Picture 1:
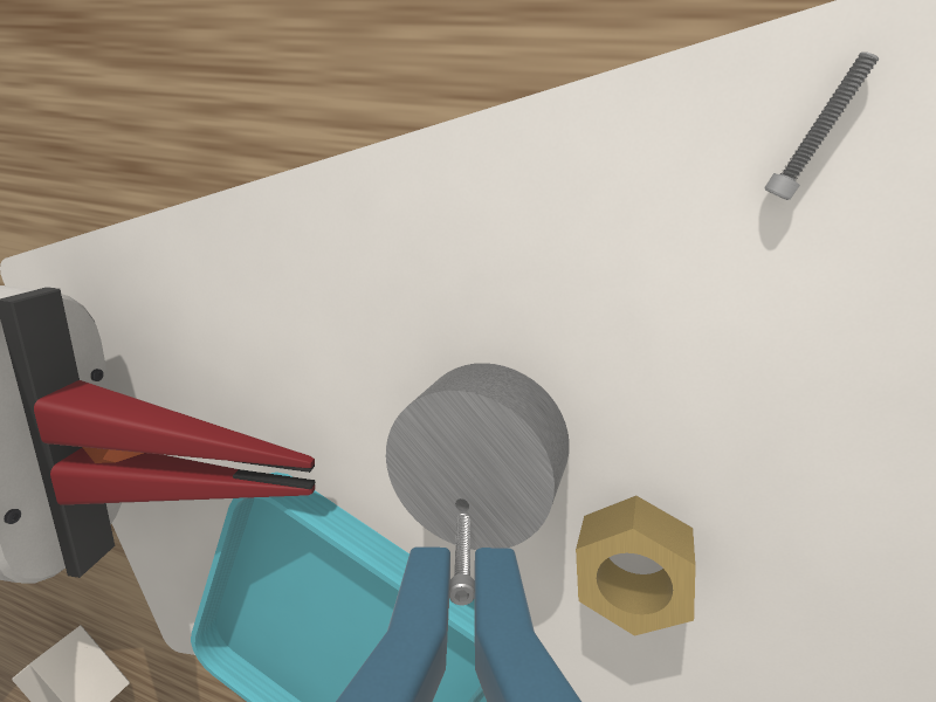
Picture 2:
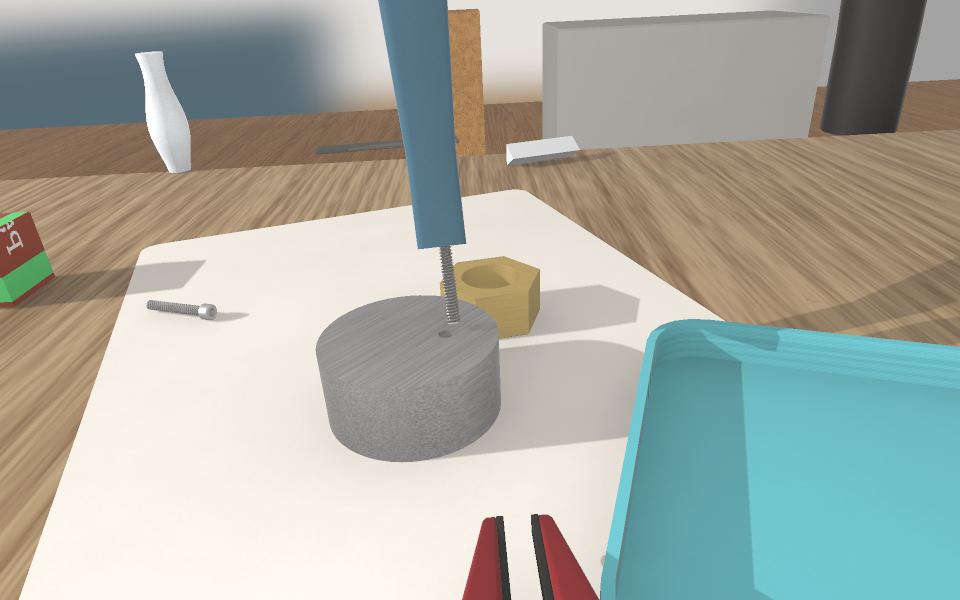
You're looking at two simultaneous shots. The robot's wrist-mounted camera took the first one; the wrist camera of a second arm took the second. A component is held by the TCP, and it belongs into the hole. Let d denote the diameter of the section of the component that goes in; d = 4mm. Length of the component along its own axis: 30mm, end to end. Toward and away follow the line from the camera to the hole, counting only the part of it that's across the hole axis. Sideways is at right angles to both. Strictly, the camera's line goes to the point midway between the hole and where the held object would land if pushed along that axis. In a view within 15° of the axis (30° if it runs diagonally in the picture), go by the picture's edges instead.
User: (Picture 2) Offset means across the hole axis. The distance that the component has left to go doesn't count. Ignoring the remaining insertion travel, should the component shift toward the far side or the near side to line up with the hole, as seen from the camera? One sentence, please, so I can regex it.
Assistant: It should shift toward the near side.
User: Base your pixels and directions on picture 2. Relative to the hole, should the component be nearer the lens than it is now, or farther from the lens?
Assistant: Nearer
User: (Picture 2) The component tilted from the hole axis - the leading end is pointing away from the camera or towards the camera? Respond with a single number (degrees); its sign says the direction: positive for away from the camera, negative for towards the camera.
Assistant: -20.0
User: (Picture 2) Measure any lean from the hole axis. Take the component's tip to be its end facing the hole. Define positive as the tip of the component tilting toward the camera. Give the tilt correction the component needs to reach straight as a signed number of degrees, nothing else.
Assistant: -20.0
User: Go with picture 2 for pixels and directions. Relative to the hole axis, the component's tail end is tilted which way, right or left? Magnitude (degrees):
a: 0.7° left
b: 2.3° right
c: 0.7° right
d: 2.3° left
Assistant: d
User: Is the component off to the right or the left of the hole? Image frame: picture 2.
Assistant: It's off to the right.
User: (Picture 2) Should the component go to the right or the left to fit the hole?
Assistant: It should go to the left.
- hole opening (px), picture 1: x=462, y=505
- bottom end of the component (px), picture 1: x=463, y=518
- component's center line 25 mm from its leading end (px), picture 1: x=462, y=580
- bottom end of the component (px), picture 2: x=454, y=323
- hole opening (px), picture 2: x=445, y=333
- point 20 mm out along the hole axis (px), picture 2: x=440, y=268
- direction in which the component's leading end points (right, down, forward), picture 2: [0.11, 0.99, 0.12]
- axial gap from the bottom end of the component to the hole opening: 2 mm
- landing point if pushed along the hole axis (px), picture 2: x=454, y=330
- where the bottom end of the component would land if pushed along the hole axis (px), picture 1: x=466, y=513
